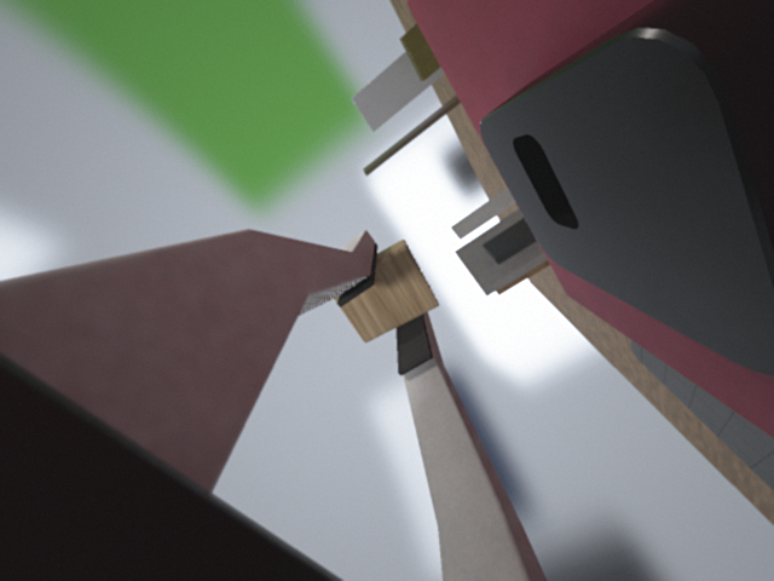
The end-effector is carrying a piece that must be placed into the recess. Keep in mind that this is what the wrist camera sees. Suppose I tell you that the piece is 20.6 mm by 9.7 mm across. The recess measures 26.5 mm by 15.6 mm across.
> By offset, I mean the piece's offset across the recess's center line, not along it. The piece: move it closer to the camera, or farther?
Closer
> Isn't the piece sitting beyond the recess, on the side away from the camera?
Yes
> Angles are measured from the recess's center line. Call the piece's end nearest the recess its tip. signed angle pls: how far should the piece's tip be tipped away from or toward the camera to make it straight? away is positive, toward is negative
-3.7°
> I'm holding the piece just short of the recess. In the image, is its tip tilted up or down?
Down
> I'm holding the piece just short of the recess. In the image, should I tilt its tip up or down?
Up
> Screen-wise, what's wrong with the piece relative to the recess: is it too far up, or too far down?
It's too far down on the screen.
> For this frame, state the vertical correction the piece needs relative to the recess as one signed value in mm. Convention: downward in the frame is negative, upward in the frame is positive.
+1 mm
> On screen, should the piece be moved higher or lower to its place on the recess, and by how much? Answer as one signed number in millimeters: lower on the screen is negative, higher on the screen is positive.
+1 mm
